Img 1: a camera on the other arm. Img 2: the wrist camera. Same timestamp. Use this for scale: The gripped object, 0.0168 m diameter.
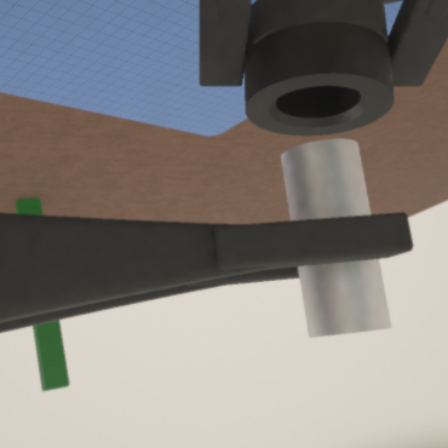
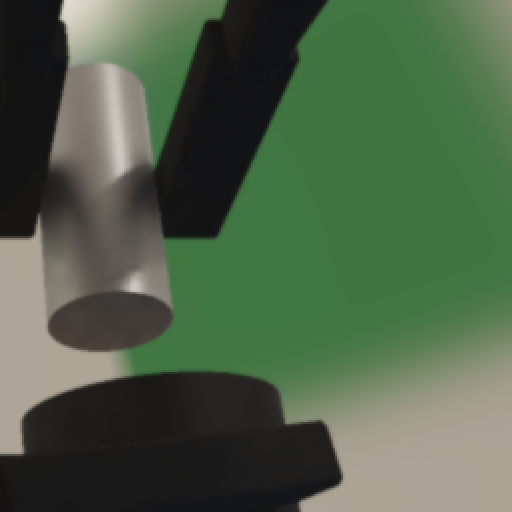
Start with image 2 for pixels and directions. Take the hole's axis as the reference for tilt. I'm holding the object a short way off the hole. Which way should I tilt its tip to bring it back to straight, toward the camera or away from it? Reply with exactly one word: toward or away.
away
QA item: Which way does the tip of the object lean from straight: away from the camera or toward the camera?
The tip leans 8° toward the camera.
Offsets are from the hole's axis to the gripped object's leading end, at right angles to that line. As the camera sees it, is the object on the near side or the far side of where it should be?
the near side
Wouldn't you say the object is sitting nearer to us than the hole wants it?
Yes
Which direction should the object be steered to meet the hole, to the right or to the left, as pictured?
It should be steered to the right.
